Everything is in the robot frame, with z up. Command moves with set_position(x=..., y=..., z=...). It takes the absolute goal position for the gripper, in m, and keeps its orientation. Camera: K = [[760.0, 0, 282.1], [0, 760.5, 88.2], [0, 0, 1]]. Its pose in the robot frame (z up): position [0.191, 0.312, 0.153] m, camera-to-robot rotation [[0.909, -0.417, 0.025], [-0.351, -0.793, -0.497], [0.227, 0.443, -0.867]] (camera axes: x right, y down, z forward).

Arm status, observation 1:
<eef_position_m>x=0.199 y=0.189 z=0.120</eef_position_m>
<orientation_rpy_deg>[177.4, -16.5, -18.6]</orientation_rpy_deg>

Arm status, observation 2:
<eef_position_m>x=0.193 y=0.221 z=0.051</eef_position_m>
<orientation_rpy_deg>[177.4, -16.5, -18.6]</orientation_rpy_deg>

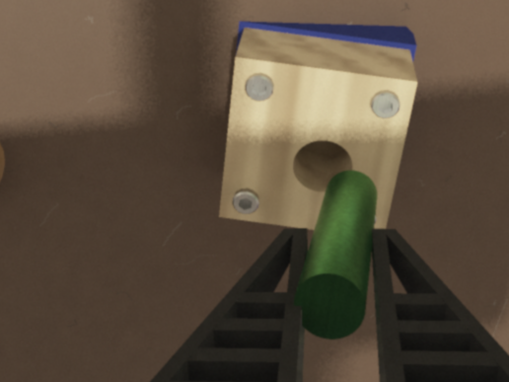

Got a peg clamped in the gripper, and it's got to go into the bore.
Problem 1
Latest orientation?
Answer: [177.4, -16.5, -18.6]
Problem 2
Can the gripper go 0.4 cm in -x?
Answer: set_position(x=0.189, y=0.221, z=0.051)
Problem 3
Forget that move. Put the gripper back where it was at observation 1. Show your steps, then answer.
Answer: Now at x=0.193 y=0.221 z=0.051
Move by x=0.006 y=-0.032 z=0.069
x: 0.193 + 0.006 = 0.199
y: 0.221 - 0.032 = 0.189
z: 0.051 + 0.069 = 0.120
Answer: set_position(x=0.199, y=0.189, z=0.120)
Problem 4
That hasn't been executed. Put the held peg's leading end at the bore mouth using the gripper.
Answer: set_position(x=0.190, y=0.223, z=0.041)
